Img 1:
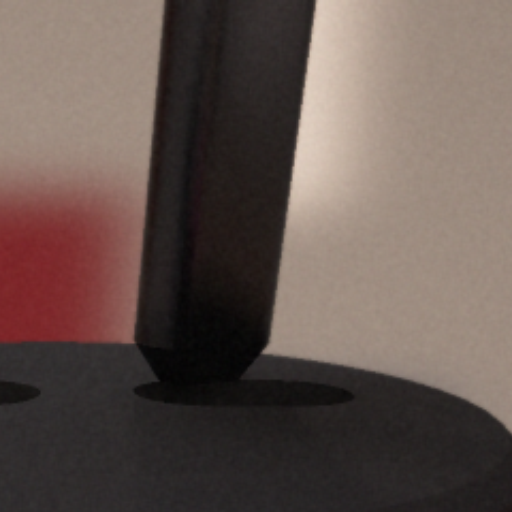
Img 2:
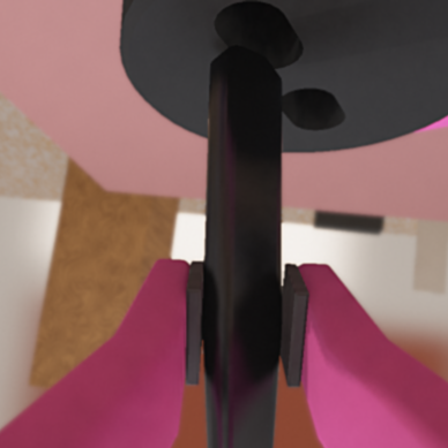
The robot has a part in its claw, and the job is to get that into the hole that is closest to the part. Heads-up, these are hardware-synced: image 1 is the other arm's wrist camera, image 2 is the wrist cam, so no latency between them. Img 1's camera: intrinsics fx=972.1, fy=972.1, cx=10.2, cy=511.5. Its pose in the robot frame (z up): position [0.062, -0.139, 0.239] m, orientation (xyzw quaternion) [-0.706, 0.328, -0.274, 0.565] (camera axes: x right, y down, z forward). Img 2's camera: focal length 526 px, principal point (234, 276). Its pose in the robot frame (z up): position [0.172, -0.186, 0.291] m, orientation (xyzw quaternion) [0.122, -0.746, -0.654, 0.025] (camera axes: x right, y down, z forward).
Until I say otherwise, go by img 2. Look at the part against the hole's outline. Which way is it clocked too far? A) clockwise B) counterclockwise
B

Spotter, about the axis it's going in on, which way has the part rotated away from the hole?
Counterclockwise

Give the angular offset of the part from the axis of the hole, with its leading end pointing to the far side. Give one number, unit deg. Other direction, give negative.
3

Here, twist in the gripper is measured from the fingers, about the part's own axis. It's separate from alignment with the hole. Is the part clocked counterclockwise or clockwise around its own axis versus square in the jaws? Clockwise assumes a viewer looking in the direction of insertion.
Clockwise

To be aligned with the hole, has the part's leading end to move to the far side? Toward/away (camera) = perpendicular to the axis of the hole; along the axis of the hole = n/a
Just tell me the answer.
No

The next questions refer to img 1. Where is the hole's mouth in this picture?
(242, 392)

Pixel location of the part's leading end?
(198, 378)

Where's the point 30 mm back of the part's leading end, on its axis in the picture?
(233, 68)

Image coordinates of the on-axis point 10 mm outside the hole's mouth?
(249, 291)

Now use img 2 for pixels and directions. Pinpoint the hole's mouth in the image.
(260, 38)

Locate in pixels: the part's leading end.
(246, 57)

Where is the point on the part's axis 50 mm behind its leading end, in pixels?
(243, 298)

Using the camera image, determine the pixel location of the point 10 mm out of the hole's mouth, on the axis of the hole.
(259, 86)

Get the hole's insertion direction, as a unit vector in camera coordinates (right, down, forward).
[0.02, -0.98, 0.18]

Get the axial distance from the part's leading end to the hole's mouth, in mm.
0.5 mm

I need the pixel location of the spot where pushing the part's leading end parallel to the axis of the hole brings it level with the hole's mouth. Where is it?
(246, 54)

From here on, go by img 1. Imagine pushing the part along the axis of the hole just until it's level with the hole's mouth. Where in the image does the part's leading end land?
(198, 383)
